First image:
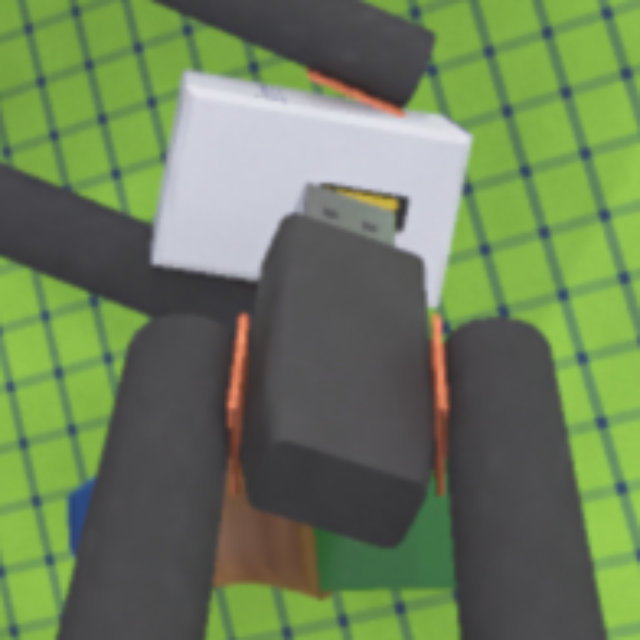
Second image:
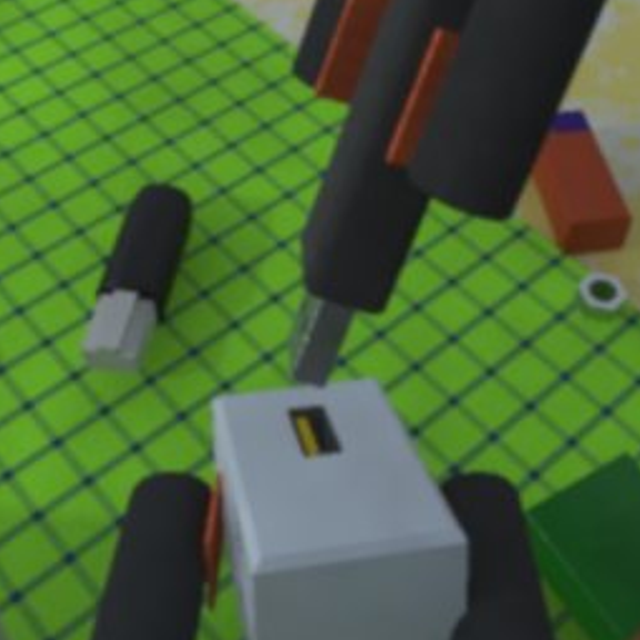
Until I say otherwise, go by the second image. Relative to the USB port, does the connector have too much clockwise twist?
Yes.

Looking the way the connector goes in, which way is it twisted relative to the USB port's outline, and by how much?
Clockwise, 9°

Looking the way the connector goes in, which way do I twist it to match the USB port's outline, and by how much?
Counterclockwise, 9°

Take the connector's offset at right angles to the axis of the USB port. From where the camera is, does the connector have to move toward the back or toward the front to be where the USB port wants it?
back

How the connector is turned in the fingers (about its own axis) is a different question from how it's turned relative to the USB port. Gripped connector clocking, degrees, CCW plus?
-22°

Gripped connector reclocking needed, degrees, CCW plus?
+22°

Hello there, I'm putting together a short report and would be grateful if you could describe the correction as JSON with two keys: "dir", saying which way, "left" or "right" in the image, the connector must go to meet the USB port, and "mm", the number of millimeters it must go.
{"dir": "right", "mm": 0.8}

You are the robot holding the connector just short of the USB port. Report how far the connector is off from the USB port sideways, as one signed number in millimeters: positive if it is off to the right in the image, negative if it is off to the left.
-0.8 mm

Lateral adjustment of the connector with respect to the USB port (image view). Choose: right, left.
Right

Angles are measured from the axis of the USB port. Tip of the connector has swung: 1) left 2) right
1

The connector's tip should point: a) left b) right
b
